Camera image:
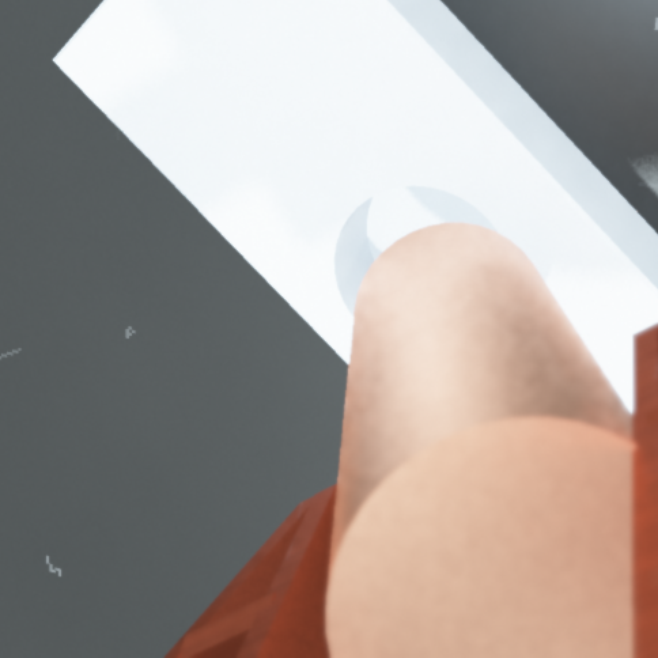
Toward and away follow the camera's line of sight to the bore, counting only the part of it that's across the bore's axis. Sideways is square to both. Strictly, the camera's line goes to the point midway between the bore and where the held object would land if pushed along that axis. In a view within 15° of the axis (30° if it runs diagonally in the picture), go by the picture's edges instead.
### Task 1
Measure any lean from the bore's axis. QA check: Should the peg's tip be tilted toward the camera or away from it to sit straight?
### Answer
The tip should be tilted 18° toward the camera.

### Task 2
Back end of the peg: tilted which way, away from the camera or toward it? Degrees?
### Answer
Toward the camera, 18°

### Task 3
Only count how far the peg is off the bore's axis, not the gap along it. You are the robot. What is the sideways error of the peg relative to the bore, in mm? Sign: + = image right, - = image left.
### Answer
+6.0 mm

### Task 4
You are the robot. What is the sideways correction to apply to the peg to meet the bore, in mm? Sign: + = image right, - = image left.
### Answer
-6.0 mm

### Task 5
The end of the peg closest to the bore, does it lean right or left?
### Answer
It leans left.

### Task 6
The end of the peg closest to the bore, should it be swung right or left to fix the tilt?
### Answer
It should be swung right.
